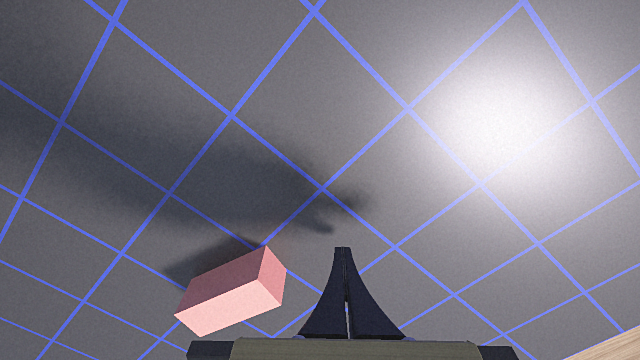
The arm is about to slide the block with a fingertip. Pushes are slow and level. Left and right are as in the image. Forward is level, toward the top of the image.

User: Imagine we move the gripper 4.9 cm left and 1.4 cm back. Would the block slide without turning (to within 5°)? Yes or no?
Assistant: No

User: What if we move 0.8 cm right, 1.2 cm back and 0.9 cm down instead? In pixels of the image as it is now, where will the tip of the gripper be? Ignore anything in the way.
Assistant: (356, 255)

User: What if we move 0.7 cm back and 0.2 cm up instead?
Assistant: (342, 264)

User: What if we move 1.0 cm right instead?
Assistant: (362, 250)

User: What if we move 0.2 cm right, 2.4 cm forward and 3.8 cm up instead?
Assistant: (354, 271)

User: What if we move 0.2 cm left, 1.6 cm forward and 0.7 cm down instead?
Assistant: (338, 215)
